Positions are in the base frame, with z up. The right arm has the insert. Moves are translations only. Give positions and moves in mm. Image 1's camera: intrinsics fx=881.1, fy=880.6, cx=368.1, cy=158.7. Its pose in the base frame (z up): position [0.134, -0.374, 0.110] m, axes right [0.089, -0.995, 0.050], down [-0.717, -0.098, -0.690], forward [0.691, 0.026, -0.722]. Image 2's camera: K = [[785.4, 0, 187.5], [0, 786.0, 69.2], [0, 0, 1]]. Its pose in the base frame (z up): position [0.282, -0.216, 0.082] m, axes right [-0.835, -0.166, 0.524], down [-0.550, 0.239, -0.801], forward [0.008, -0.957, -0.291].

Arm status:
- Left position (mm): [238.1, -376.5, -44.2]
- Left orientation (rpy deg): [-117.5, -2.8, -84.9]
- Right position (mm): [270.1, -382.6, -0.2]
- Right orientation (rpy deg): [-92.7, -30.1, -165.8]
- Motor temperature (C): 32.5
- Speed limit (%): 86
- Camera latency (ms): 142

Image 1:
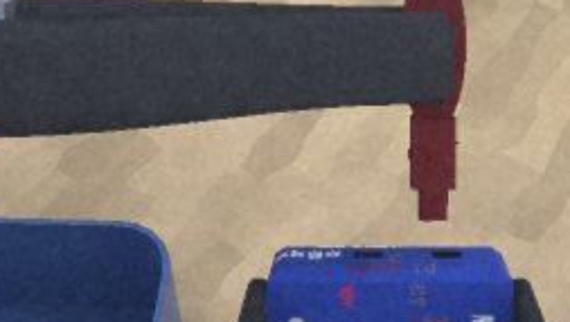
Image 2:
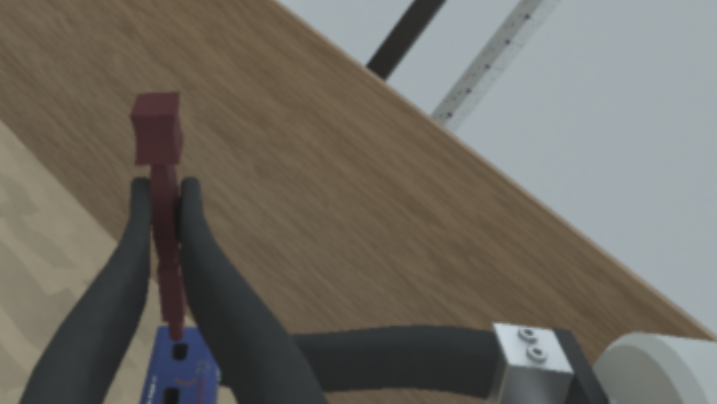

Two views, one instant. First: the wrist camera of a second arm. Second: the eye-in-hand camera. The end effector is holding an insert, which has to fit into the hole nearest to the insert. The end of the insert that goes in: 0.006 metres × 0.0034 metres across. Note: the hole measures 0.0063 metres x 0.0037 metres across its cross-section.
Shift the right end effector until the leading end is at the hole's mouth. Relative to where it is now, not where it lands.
[-3.8, -3.6, -6.3]
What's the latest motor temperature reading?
32.5 C
